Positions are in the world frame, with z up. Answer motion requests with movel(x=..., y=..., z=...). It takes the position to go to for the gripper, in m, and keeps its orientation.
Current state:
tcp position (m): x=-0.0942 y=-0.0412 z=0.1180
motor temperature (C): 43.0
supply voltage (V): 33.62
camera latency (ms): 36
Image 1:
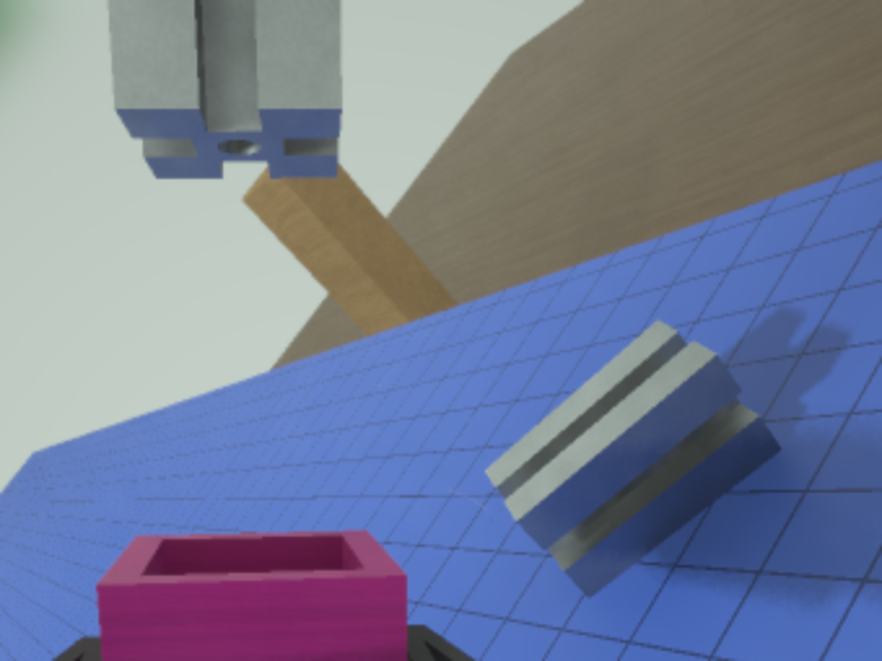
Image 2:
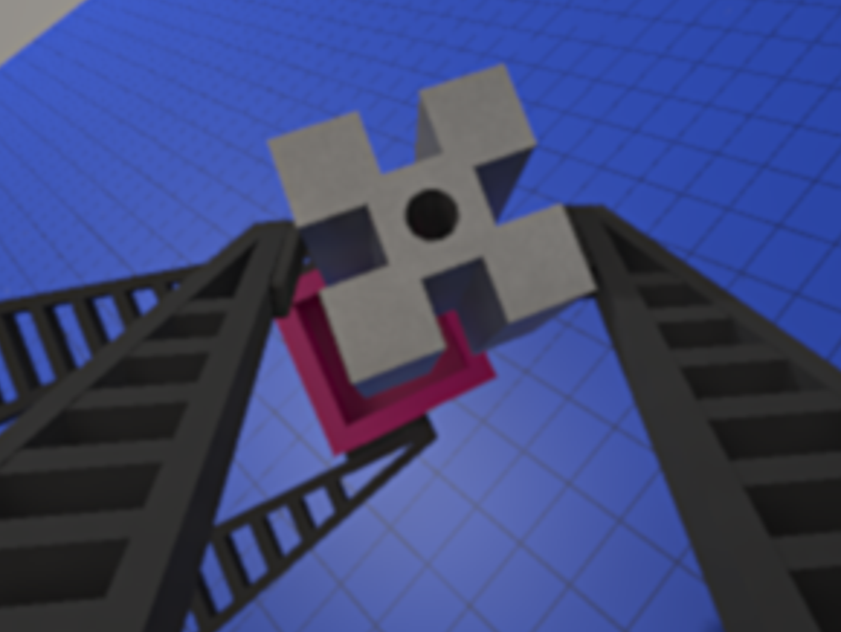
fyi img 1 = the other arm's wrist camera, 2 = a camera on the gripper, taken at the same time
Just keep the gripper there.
movel(x=-0.0942, y=-0.0412, z=0.1180)
